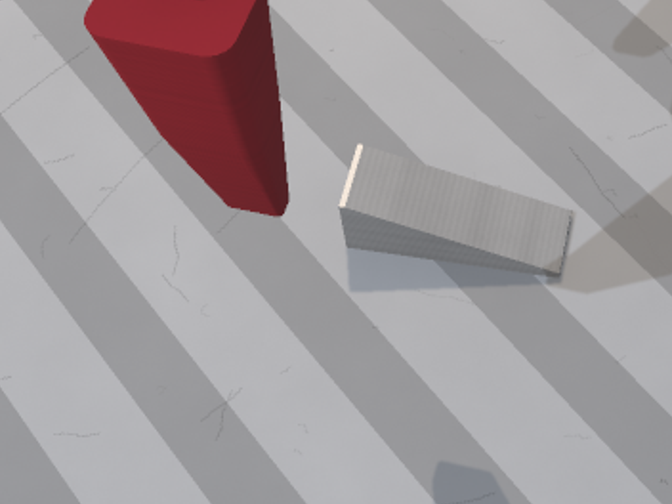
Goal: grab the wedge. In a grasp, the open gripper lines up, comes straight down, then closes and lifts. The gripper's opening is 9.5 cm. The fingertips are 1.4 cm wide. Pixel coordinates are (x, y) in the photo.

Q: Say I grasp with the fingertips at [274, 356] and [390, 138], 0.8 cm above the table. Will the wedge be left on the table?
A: Yes.
